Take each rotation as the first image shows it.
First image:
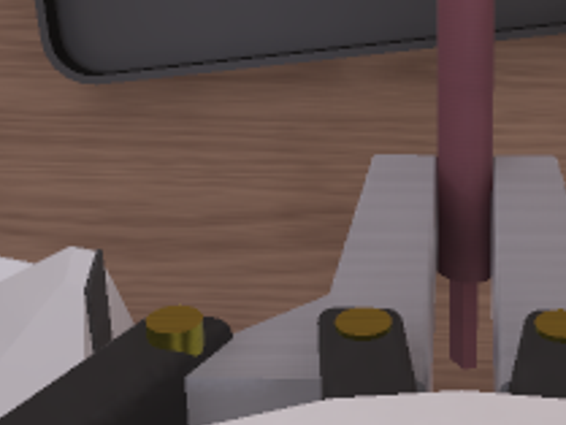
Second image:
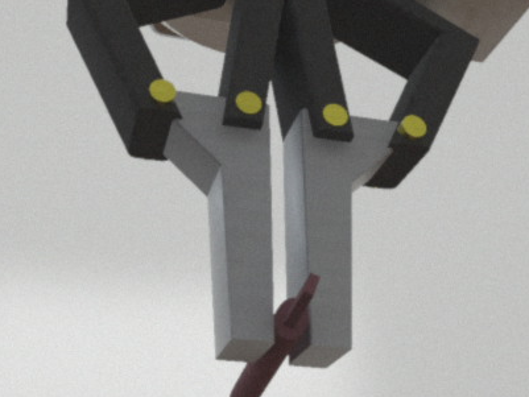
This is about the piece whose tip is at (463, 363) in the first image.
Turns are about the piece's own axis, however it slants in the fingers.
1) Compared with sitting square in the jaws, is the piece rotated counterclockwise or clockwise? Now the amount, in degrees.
Counterclockwise, 22.6 degrees
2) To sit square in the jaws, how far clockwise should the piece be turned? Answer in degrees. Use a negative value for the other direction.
+22.6
